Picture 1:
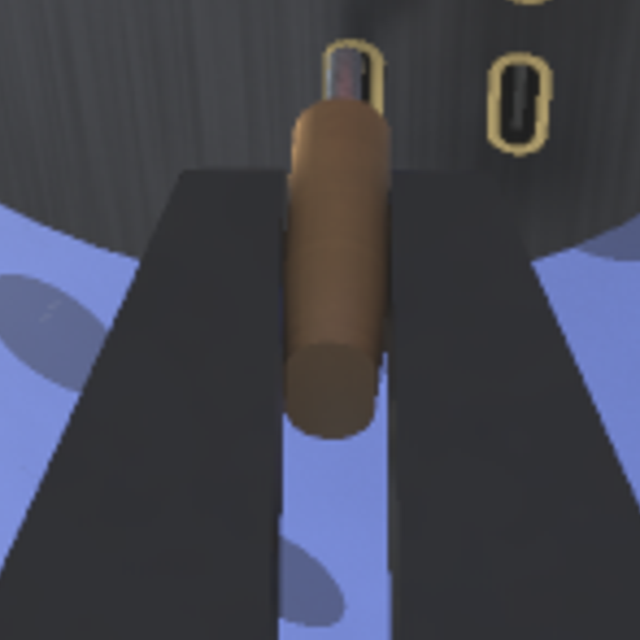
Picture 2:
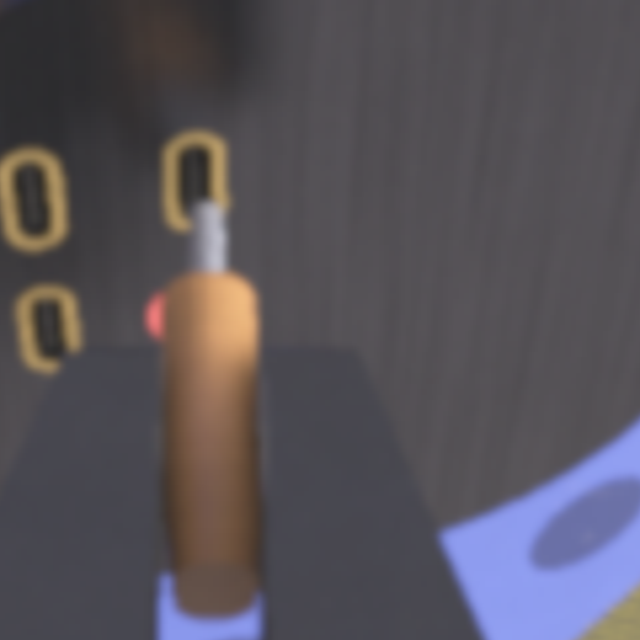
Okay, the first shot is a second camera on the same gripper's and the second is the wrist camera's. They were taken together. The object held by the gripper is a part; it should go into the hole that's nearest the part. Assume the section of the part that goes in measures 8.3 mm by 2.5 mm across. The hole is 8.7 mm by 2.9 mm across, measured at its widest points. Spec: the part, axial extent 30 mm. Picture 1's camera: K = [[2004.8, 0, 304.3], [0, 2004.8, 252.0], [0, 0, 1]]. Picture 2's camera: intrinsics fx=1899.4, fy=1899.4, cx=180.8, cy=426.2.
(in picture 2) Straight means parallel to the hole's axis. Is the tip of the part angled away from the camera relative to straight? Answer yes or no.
no
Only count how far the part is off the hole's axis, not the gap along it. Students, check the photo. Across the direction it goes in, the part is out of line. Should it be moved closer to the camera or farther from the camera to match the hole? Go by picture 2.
Closer
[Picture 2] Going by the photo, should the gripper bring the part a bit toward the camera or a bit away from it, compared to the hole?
A bit toward the camera, 2.7 mm.
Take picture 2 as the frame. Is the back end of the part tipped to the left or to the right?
left
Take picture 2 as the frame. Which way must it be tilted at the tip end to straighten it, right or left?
left
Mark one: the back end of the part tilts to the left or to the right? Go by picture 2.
left
